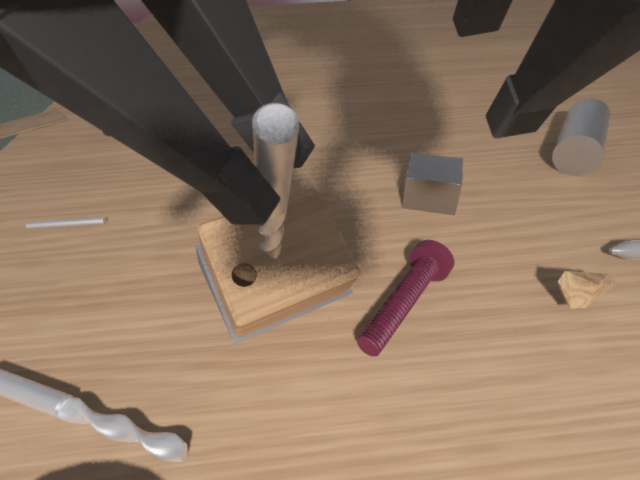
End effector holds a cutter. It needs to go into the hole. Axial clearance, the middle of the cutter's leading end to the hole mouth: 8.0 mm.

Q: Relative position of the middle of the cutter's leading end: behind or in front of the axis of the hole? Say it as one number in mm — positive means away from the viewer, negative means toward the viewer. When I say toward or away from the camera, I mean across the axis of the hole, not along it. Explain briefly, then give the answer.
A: Leading end at (270,250), hole at (244,274)
Gap along the axis ≈ 8.0 mm
Pushed straight in, it lands at (268,256)
Its miss has a component of 21.0 px away from the viewer
Scale that way ≈ 2.06 px/mm
Offset = 21.0 / 2.06 = 10.2 mm
=> +10.2
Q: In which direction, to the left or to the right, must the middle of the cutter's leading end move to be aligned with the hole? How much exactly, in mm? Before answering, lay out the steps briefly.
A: Leading end at (270,250), hole at (244,274)
Gap along the axis ≈ 8.0 mm
Pushed straight in, it lands at (268,256)
Its miss has a component of 21.7 px to the right
Scale that way ≈ 2.22 px/mm
Offset = 21.7 / 2.22 = 9.8 mm
=> 9.8 mm left
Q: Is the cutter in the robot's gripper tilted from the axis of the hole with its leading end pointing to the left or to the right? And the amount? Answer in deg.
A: 3° right
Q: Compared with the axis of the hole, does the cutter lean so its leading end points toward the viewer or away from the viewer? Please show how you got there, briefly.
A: If it were straight, the cutter would be seen about 24° from end-on
It's seen about 14° from end-on
Its rear end leans 24 - 14 = 10° toward the viewer, so its leading end points away from the viewer
=> away
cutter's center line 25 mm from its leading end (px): (271,234)
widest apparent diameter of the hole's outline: 25 px
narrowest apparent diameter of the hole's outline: 24 px
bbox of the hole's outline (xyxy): [231, 263, 256, 286]
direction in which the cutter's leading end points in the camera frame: [-0.13, 0.27, 0.95]
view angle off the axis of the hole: 20°
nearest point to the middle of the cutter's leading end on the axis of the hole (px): (244,268)
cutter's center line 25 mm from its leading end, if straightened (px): (275,225)
